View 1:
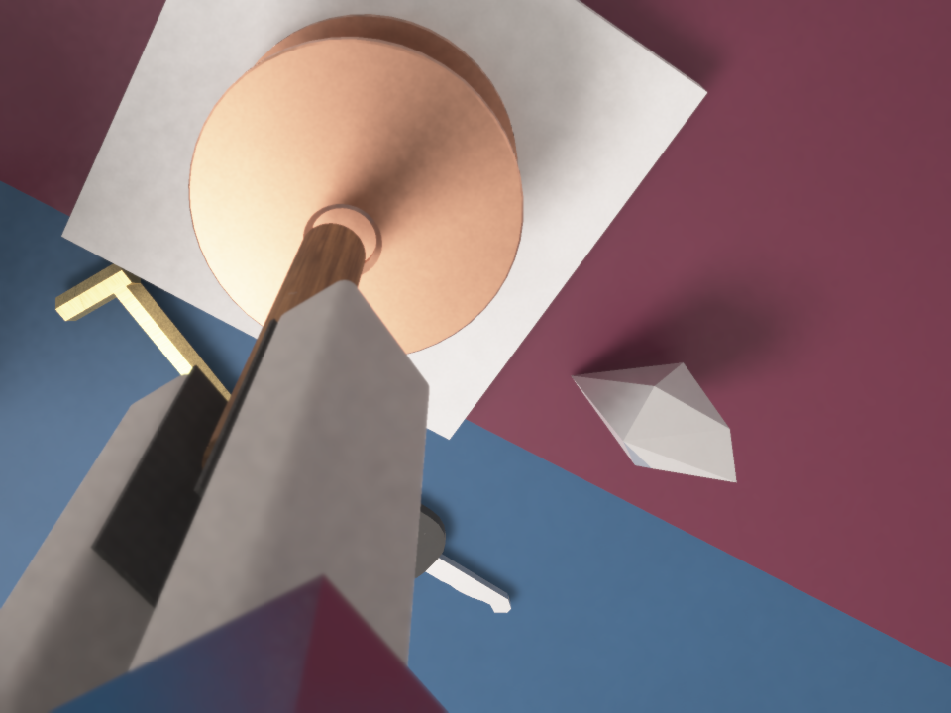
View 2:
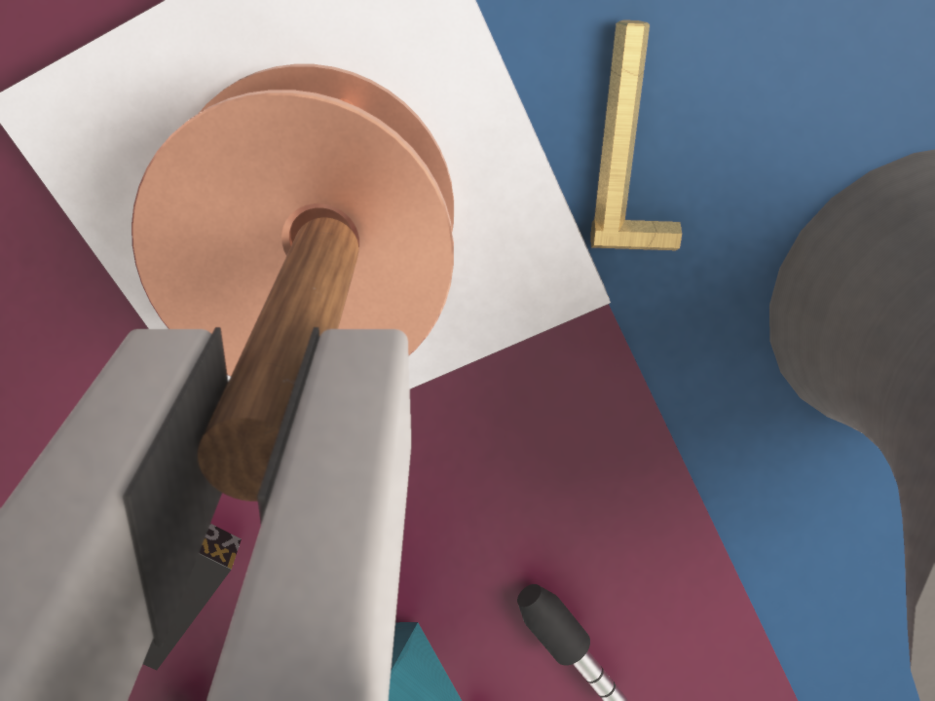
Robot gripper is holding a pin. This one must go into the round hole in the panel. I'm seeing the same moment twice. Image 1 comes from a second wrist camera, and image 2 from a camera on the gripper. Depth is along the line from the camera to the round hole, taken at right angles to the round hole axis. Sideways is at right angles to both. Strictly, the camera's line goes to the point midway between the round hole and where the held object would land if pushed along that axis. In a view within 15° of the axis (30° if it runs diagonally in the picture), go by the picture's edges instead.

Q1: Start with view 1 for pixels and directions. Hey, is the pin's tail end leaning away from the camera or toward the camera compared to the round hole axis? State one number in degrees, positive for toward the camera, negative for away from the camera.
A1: 1
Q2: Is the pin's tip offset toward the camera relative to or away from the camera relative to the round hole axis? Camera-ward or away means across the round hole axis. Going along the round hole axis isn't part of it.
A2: away
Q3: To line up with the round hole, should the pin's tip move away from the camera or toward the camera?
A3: toward
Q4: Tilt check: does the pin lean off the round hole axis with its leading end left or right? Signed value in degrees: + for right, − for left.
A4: 0
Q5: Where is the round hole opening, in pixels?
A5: (342, 241)
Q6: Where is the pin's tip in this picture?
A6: (332, 254)
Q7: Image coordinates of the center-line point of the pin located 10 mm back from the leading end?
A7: (325, 274)
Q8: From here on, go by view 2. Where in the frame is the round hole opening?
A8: (320, 240)
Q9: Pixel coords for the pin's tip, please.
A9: (326, 248)
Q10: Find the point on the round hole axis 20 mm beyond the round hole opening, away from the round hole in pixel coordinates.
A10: (305, 280)
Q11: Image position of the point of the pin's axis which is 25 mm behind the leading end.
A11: (306, 303)
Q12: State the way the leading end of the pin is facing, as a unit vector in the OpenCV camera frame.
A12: [0.00, -0.47, 0.88]
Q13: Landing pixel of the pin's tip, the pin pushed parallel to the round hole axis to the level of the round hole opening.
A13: (329, 240)
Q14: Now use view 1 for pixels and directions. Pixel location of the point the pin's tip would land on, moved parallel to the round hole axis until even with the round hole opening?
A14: (335, 246)
